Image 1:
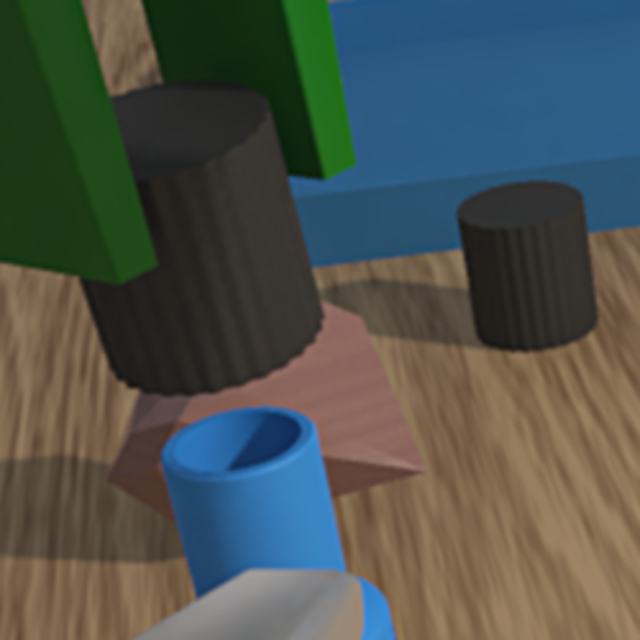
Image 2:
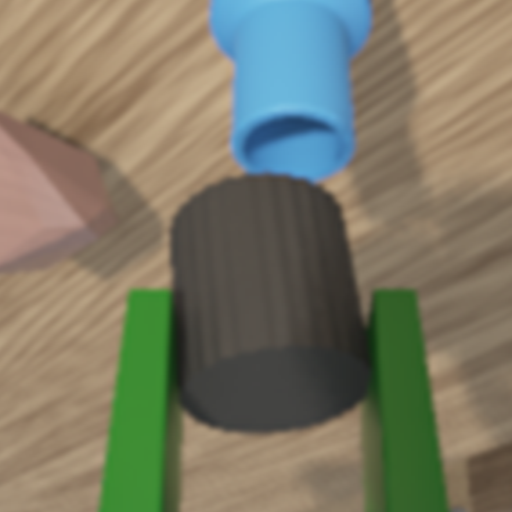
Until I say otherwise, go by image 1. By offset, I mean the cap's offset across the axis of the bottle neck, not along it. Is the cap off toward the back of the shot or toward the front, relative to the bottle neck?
Toward the back

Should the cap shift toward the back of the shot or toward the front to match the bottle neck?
Toward the front

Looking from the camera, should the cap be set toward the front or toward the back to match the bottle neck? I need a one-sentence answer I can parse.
It should be set toward the front.

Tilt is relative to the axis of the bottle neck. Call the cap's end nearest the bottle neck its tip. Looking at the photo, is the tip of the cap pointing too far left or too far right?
It's pointing too far right.

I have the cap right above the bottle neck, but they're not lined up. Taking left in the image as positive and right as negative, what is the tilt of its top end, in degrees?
3°

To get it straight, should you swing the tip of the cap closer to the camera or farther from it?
closer

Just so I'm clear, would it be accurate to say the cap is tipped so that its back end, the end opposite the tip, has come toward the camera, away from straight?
Yes
